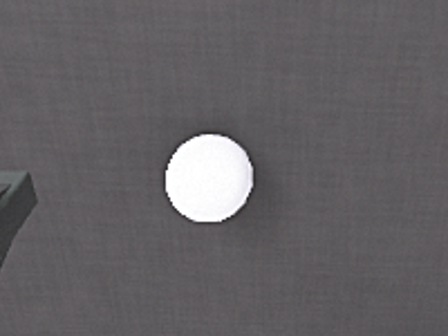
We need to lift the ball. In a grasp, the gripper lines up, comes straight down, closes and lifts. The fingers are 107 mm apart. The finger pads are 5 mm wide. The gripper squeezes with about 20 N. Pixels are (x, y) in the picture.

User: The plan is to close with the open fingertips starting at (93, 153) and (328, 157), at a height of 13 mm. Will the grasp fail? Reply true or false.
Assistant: false
